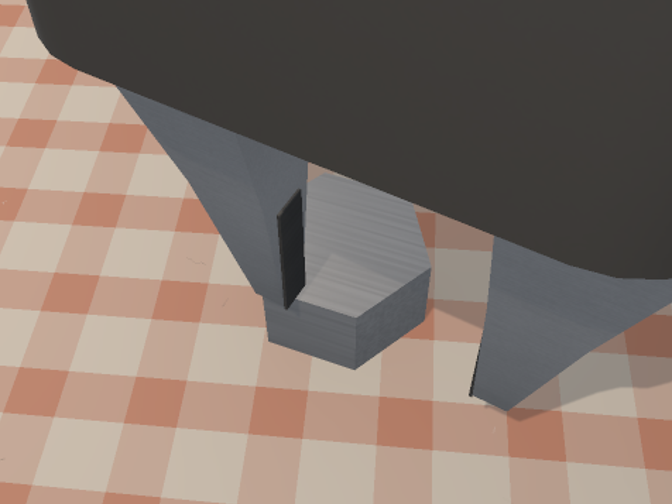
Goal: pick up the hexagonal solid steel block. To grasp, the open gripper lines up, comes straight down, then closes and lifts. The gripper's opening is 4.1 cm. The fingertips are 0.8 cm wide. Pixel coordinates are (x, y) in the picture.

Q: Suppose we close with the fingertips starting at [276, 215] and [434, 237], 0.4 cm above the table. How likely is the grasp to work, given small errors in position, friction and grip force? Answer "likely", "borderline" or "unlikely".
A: borderline
